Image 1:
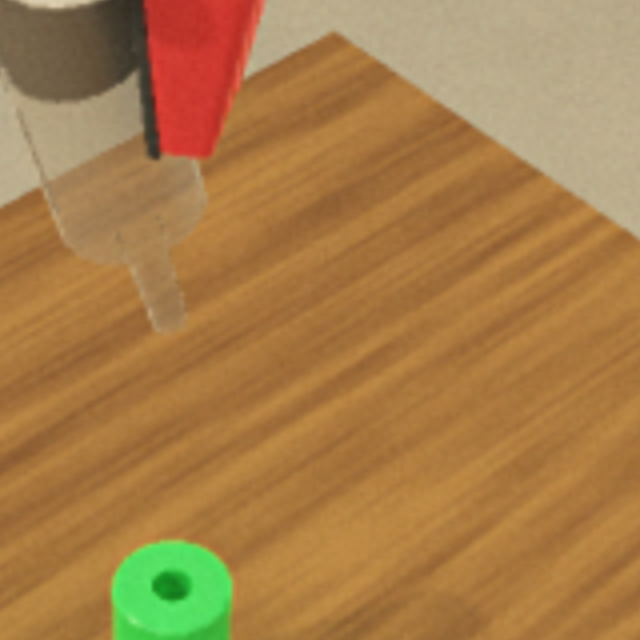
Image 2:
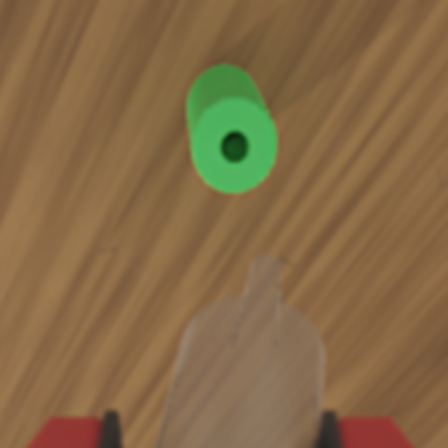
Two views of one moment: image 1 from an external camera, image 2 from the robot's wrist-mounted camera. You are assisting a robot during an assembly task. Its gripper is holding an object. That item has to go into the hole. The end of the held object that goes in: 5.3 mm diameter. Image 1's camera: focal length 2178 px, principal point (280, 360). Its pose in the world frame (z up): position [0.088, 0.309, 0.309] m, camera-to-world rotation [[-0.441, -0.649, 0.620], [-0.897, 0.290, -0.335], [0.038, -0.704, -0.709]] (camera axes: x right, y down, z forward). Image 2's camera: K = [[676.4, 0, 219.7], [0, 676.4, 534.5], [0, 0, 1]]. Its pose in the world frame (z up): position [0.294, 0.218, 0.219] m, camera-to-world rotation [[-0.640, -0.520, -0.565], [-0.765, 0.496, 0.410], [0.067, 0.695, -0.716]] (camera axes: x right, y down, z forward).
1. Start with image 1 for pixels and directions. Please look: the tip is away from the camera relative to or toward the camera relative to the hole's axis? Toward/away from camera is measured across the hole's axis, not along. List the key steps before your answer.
Image 1: tip at (170, 320), hole at (172, 585)
Image 2: tip at (266, 268), hole at (234, 147)
Let g be the gap along the axis, d the offset away from image 1's camera, and s the offset to the right in image 1
s ≈ -0.4 mm
In image 1 it looks 31.3 mm out along the axis: 0.63 g + 0.78 d = 31.3
In image 2 it looks 14.9 mm out along the axis: 0.26 g - 0.96 d + 0.05 s = 14.9
Solving: g = 51.6 mm, d = -1.6 mm
So: toward
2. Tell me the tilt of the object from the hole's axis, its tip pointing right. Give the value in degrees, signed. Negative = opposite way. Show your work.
Tip at (170, 320)
30 mm back along its center line: (109, 143)
If it were straight, that would be at (170, 123)
The difference has a component of 61.5 px left
At about 9.22 px/mm, that's 61.5 / 9.22 = 6.7 mm
Its rear end leans asin(6.7 / 30) = 13° that way, so its tip points right
So: 13
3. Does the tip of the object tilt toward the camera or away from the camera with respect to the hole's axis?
away
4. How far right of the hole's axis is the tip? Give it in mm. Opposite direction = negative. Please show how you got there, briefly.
Tip at (170, 320), hole at (172, 585)
Gap along the axis ≈ 51.8 mm
Pushed straight in, it lands at (169, 593)
Its miss has a component of 2.8 px left
Scale that way ≈ 7.37 px/mm
Offset = 2.8 / 7.37 = 0.4 mm
So: -0.4
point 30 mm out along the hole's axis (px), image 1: (173, 435)
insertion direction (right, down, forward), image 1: [-0.04, 0.70, 0.71]
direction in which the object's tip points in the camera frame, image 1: [0.18, 0.63, 0.76]
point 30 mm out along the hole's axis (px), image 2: (250, 201)
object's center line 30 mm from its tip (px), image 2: (242, 419)
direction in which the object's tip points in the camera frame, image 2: [0.13, -0.78, 0.61]
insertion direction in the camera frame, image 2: [-0.07, -0.70, 0.72]
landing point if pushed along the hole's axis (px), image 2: (234, 156)
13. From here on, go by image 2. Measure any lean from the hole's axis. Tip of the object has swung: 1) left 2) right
2
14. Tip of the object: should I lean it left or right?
Left.
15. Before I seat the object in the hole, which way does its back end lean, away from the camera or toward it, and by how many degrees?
Away from the camera, by 4 degrees.
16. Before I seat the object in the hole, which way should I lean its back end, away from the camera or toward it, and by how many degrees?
Toward the camera, by 4 degrees.
